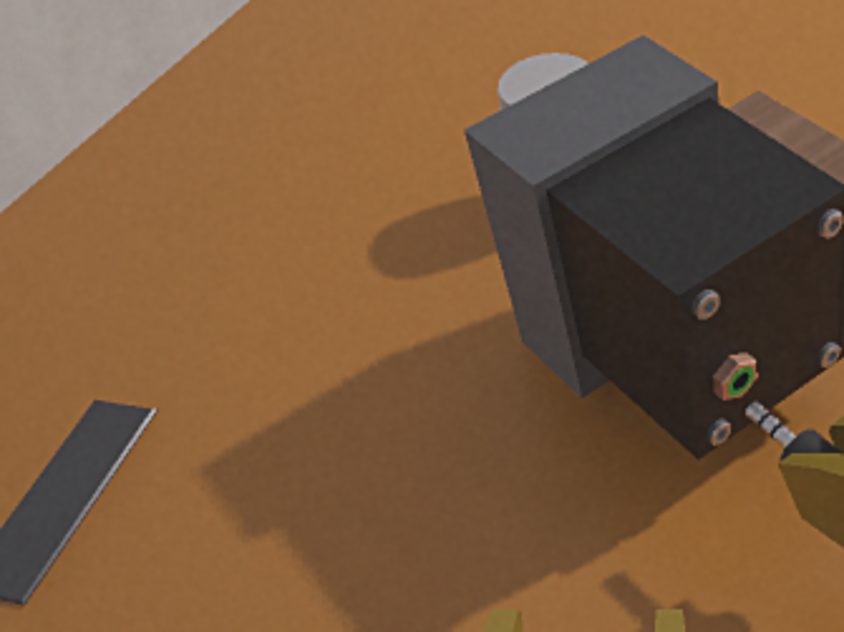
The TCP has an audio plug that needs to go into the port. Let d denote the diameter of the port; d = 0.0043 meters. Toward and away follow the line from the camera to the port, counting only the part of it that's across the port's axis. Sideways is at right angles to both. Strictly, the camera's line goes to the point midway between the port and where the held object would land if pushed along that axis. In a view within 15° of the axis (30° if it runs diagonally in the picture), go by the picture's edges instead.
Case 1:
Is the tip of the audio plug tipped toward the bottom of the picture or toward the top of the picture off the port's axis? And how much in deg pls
1 degree up
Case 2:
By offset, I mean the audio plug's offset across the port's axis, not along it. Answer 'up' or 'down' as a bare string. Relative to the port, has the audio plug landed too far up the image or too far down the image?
down
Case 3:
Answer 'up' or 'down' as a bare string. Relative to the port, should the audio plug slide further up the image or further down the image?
up
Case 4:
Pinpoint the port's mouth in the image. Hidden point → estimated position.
(740, 381)
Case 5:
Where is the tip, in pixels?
(750, 407)
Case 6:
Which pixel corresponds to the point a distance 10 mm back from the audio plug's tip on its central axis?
(784, 437)
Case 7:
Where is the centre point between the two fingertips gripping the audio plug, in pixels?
(817, 465)
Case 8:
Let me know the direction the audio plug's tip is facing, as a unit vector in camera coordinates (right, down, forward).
[-0.64, -0.59, 0.49]
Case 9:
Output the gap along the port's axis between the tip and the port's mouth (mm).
5.5
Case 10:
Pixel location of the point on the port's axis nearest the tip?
(758, 396)
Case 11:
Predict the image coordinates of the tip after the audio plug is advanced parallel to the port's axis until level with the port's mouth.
(732, 392)
